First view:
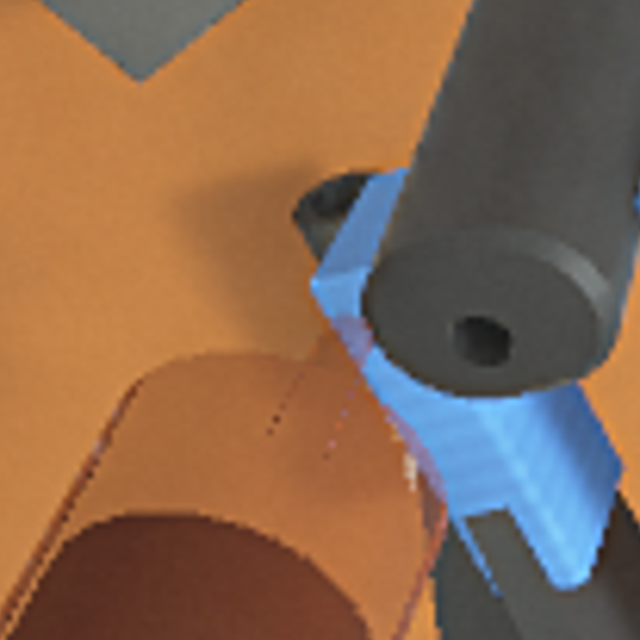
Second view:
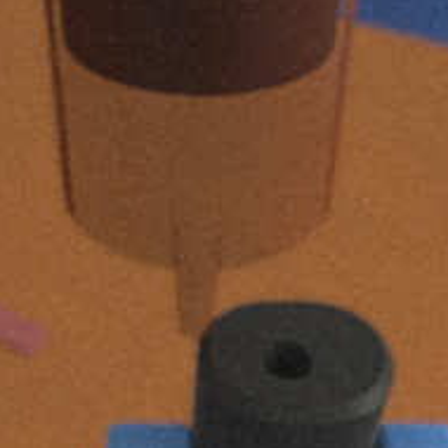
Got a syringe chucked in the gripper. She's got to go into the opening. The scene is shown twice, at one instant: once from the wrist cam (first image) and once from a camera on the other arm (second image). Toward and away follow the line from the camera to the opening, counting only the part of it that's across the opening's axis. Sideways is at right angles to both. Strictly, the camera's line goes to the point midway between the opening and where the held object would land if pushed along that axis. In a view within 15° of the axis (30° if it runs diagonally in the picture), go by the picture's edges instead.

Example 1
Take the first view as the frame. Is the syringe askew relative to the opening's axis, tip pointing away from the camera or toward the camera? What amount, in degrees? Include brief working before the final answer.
If it were straight, the syringe would be seen about 42° from end-on
It's seen about 41° from end-on
Its tail end leans 42 - 41 = 1° toward the camera, so its tip points away from the camera
Final answer: Away, 1°
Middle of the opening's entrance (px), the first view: [482, 342]
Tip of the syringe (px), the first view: [351, 330]
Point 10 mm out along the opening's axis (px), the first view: [450, 442]
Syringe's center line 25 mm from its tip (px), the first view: [227, 594]
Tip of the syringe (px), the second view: [195, 327]
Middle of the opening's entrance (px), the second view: [288, 360]
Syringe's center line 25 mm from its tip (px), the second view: [199, 64]
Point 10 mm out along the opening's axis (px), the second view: [303, 272]
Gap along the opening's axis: 0.2 mm
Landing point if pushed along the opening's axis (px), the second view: [195, 329]
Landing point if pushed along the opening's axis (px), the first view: [352, 329]

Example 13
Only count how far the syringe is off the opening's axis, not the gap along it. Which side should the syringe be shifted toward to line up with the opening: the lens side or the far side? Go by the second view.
the lens side

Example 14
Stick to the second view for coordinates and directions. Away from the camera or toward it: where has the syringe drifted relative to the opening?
Away from it

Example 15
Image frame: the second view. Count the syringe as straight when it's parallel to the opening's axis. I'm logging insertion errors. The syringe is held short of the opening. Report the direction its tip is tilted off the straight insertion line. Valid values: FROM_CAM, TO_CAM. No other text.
TO_CAM

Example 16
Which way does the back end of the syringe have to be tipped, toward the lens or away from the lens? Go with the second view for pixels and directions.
Toward the lens
